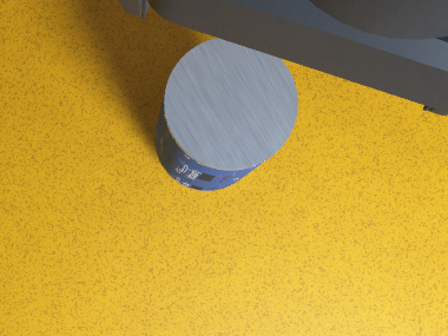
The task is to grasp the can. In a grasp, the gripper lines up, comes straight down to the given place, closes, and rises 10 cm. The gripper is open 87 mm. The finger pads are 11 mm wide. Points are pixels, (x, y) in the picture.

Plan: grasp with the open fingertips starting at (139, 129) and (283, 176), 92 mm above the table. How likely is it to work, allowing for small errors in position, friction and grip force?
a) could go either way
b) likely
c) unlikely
a
